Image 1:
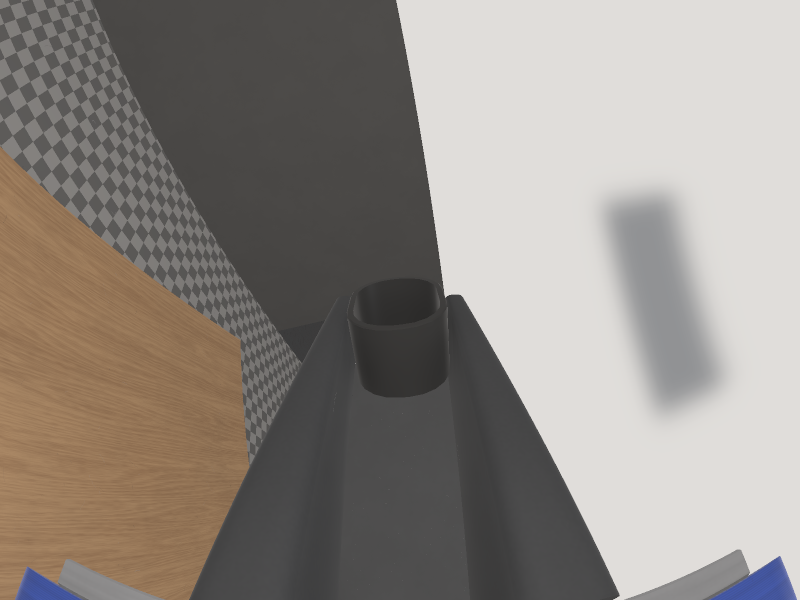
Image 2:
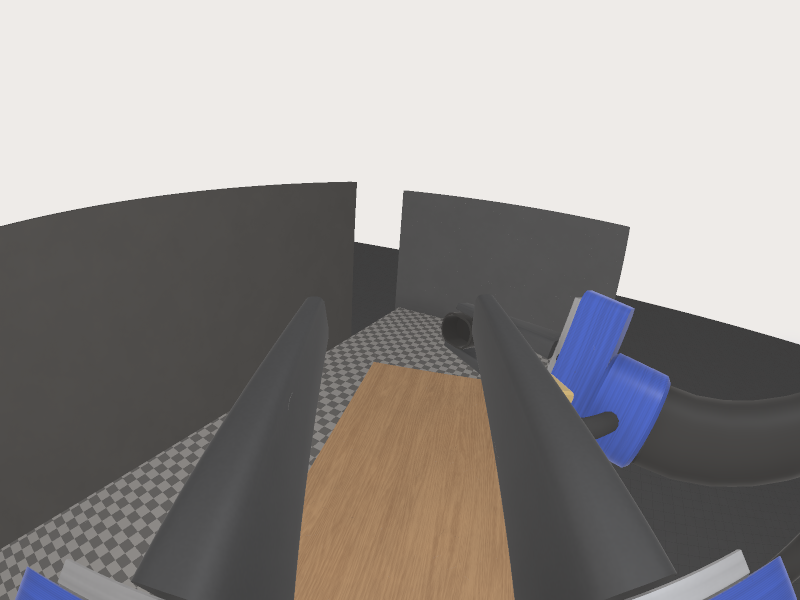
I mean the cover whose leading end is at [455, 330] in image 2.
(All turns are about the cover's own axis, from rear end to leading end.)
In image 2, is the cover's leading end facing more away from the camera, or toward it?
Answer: Toward

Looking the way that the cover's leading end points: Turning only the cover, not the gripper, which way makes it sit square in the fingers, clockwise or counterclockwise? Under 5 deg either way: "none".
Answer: none
